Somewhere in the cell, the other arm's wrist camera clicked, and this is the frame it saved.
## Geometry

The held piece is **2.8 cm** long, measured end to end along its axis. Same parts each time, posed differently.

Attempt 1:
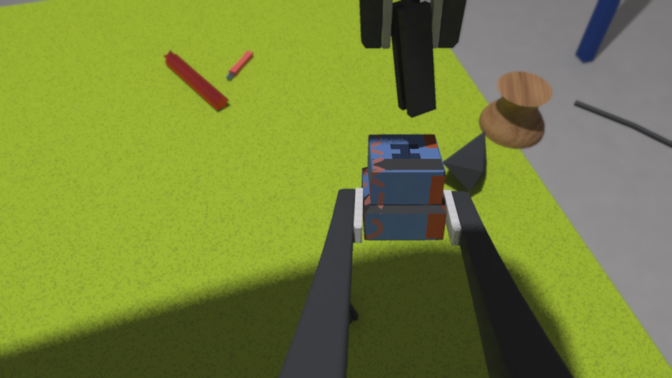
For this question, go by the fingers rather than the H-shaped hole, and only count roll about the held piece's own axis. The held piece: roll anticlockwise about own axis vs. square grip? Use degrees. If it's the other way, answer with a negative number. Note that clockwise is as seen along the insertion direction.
23
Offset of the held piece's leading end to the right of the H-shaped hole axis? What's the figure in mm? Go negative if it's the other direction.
2.1
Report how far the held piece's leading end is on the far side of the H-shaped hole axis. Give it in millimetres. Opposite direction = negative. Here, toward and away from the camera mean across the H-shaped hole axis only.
4.0
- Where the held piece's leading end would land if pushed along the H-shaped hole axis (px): [413, 144]
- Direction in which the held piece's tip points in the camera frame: [0.16, 0.79, 0.59]

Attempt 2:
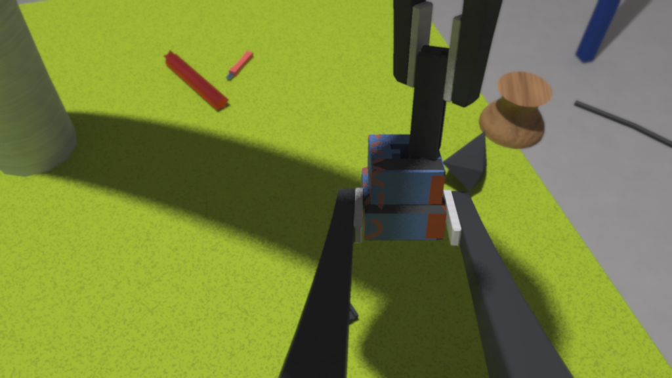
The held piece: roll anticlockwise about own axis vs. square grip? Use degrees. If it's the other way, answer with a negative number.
25
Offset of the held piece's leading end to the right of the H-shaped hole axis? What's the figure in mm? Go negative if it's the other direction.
5.2
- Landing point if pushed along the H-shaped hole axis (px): [424, 151]
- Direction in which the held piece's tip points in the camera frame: [0.01, 0.81, 0.59]

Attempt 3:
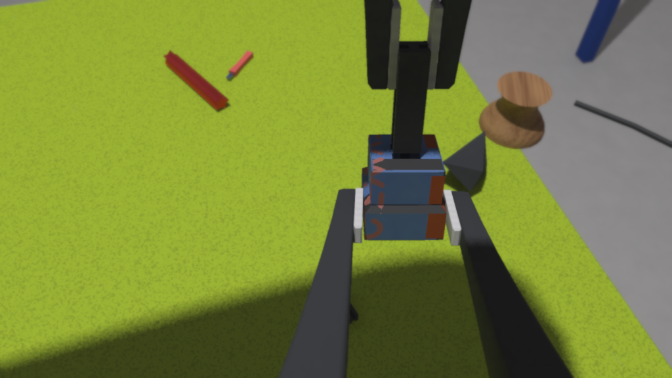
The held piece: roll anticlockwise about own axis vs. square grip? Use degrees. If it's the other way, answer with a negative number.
0
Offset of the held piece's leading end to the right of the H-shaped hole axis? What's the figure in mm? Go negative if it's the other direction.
0.0
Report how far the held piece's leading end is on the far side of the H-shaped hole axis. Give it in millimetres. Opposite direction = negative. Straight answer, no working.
0.0
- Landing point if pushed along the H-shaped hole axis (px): [405, 151]
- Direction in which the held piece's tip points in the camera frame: [0.01, 0.81, 0.59]

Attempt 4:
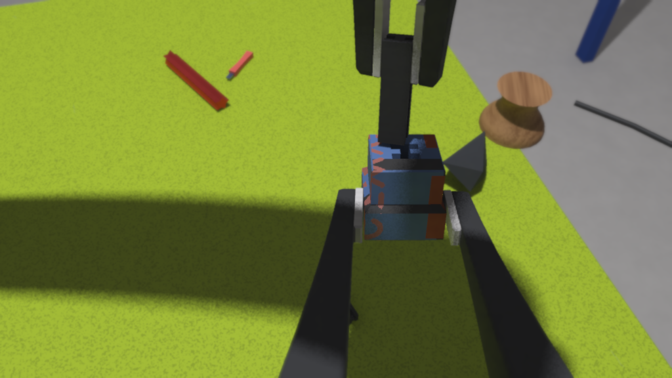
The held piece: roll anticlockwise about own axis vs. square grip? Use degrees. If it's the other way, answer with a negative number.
9
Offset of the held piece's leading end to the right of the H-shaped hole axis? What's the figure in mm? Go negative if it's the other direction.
-3.5
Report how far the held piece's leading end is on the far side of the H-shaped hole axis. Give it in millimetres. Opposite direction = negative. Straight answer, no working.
4.5
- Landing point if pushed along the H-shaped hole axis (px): [393, 141]
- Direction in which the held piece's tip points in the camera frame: [0.00, 0.85, 0.52]

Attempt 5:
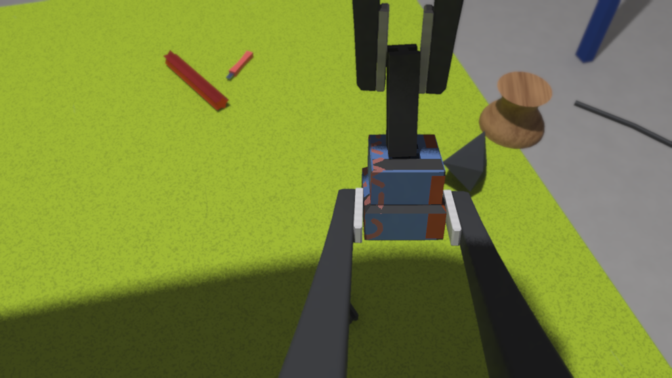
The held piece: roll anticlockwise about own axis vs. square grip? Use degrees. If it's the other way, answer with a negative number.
8
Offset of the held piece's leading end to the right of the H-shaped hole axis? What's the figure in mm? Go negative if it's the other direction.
-1.2
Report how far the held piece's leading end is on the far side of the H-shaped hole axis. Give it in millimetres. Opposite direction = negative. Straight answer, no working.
-0.7
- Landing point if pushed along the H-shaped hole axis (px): [400, 152]
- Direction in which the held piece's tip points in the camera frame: [0.05, 0.83, 0.56]
